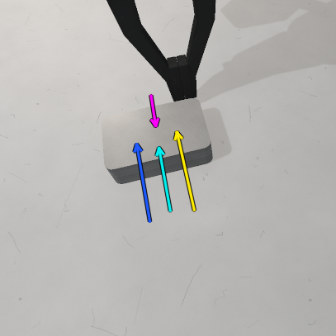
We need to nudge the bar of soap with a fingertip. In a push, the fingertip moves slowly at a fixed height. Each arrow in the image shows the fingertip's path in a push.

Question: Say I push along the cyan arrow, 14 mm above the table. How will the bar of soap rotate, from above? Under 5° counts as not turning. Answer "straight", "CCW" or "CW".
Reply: straight

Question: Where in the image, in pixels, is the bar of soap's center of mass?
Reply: [158, 139]

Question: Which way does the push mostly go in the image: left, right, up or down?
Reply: up

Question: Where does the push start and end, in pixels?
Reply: From [170, 210] to [159, 148]
